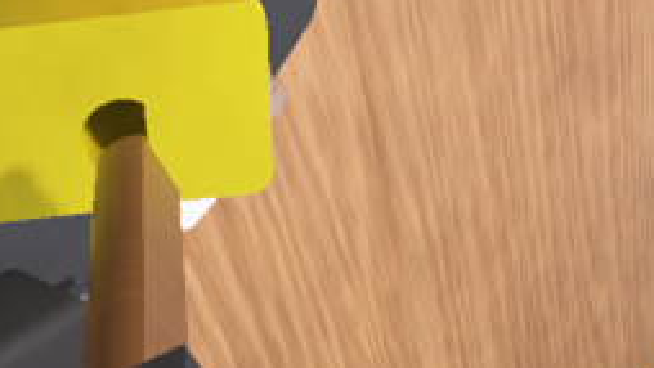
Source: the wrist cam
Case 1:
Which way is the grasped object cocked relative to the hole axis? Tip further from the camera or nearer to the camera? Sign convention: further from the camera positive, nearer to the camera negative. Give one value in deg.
-1.0
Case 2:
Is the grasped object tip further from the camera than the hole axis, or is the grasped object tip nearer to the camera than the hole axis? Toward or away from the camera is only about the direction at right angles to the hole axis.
Nearer
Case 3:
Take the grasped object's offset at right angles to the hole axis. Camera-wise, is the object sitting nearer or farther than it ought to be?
nearer
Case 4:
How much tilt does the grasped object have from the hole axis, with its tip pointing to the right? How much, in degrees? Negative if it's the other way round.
+3.4
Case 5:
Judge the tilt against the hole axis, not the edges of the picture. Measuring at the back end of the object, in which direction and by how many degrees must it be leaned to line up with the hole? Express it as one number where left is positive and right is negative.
-3.4°
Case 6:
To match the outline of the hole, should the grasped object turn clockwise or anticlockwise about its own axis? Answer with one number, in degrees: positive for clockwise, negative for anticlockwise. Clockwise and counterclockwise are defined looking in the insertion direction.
+25.1
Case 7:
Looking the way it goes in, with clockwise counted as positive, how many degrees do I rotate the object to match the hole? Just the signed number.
+25.1
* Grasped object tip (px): [139, 175]
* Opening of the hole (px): [123, 137]
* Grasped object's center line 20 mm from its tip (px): [139, 261]
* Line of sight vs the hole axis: 26.1 degrees
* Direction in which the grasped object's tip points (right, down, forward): [0.00, -0.56, 0.83]
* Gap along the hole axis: 16.2 mm
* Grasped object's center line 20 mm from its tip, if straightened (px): [149, 257]
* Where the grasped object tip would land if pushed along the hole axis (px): [133, 121]
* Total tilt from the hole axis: 3.5 degrees
